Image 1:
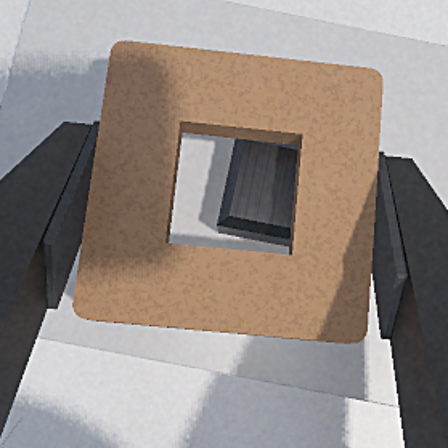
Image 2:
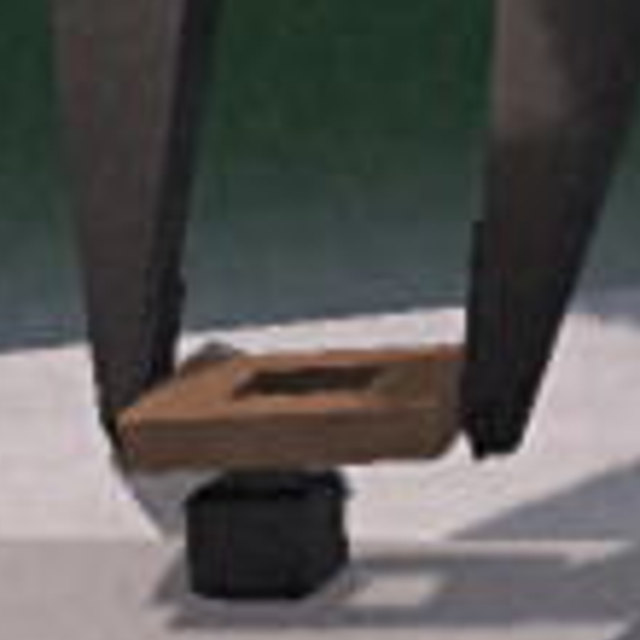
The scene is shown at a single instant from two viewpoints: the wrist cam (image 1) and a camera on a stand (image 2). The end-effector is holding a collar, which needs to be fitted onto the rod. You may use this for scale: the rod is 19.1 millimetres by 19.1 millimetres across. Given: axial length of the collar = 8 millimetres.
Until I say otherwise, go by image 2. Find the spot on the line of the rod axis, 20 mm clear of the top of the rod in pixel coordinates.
[255, 344]
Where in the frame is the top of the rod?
[263, 476]
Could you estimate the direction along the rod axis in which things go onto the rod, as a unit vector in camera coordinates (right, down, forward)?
[0.06, 1.00, -0.02]
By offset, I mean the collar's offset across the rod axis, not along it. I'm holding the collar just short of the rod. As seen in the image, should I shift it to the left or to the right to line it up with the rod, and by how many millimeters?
To the left, 8.2 mm
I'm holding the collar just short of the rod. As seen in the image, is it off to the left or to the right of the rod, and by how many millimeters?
To the right, 8.2 mm
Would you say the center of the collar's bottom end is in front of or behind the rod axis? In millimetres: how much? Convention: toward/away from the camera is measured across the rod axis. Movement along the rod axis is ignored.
behind, 1.9 mm
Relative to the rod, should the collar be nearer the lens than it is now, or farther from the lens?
Nearer
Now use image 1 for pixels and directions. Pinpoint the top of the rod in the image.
[276, 184]
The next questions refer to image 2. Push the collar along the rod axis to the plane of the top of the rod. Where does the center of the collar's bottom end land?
[317, 471]
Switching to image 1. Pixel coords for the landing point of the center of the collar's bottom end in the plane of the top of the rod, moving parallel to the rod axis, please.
[234, 200]
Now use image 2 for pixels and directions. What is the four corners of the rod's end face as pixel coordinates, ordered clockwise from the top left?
[199, 486], [233, 467], [326, 467], [294, 486]
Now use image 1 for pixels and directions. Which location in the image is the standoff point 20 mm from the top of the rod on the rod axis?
[281, 163]
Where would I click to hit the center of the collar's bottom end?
[234, 195]
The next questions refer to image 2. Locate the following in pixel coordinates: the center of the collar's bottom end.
[314, 433]
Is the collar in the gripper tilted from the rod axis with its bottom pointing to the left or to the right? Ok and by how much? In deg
right, 2°
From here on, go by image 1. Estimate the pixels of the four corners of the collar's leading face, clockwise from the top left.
[117, 54], [375, 83], [358, 345], [78, 319]
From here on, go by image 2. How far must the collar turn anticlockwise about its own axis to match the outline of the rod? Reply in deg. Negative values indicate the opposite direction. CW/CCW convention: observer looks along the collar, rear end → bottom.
-6
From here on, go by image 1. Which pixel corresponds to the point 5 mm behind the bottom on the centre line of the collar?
[235, 190]
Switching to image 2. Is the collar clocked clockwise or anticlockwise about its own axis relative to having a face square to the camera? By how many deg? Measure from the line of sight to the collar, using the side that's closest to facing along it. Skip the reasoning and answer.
clockwise, 14°
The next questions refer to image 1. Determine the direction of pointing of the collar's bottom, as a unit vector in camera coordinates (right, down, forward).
[-0.09, 0.23, 0.97]
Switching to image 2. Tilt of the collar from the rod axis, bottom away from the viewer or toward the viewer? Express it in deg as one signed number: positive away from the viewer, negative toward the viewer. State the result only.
1
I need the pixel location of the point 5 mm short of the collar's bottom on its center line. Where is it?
[311, 400]
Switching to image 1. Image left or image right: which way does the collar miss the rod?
Image left
